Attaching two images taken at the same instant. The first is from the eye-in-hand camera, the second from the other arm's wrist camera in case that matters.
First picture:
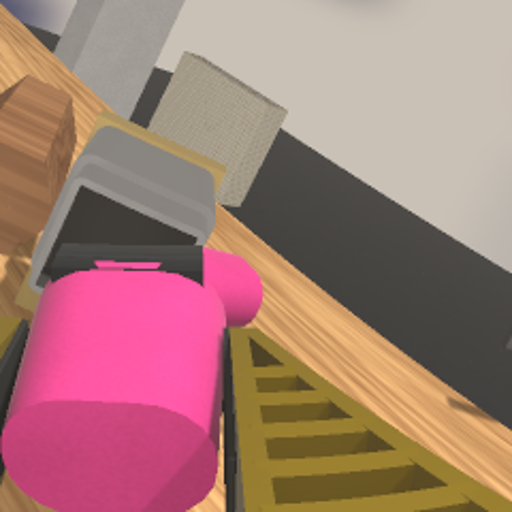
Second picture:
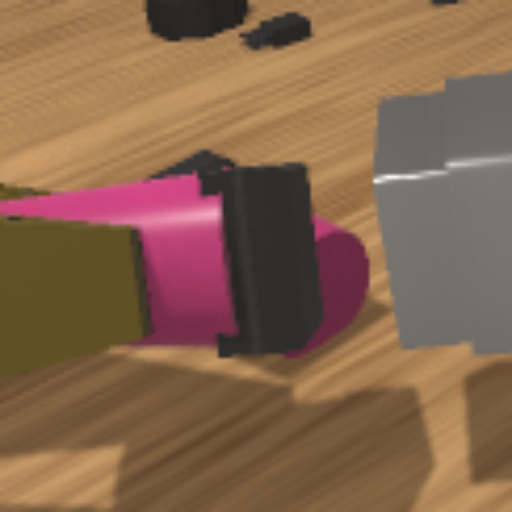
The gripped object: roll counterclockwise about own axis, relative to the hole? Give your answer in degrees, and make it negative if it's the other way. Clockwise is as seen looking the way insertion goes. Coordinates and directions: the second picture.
+25.3
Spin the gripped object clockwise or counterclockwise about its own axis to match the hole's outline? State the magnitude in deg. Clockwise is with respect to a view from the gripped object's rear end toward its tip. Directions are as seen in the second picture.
clockwise, 25.3°
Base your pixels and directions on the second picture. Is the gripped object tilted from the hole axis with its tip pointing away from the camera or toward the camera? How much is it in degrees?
away, 1.7°
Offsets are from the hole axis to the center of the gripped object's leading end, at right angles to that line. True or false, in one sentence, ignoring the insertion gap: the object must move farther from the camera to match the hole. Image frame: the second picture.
True, it must move farther from the camera.
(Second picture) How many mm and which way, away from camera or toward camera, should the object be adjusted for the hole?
5.1 mm away from the camera.
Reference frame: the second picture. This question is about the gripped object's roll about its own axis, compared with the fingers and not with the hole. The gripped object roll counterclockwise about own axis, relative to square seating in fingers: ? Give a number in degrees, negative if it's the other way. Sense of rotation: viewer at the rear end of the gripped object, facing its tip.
0.0
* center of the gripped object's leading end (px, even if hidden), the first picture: [134, 303]
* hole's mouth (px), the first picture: [114, 263]
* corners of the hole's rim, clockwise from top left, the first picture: [80, 184], [198, 238], [146, 334], [35, 284]
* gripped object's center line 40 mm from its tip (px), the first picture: [113, 433]
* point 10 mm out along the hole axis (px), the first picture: [107, 284]
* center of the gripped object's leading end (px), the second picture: [306, 250]
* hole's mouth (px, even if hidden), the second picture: [389, 220]
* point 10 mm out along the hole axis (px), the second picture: [323, 227]
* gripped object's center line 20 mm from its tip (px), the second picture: [173, 260]
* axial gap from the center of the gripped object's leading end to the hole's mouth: 12.1 mm
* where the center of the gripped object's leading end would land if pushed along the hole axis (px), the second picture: [388, 242]
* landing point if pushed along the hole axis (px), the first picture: [140, 276]
